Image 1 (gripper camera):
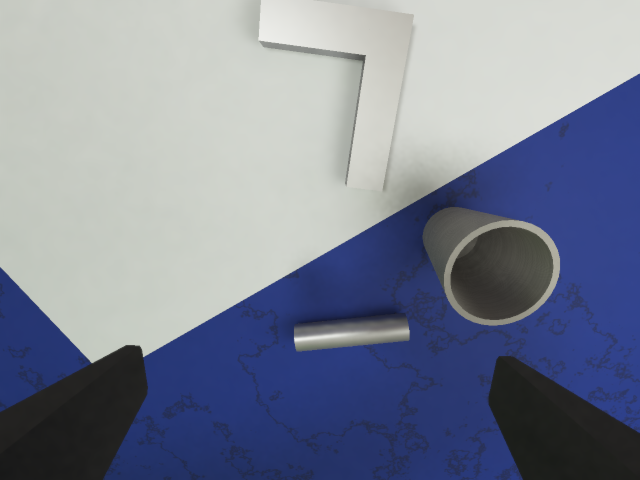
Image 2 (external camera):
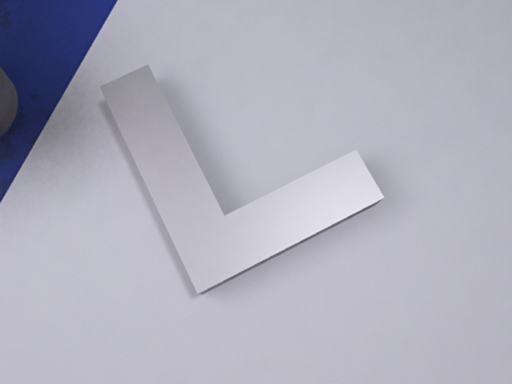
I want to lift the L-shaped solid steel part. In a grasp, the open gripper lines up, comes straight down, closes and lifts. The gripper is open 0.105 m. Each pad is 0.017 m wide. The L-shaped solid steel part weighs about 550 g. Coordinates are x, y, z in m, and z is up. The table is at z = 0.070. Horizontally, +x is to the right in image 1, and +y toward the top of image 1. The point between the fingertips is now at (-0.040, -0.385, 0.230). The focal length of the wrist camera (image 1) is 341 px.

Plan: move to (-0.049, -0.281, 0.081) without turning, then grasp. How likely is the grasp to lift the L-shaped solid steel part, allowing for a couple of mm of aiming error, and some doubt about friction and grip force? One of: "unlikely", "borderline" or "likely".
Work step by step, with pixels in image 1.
Open fingertips: (224, 73) and (391, 77)
Their height above the table: 0.011 m
Way in: a finger hits the L-shaped solid steel part at (394, 63).
Answer: unlikely
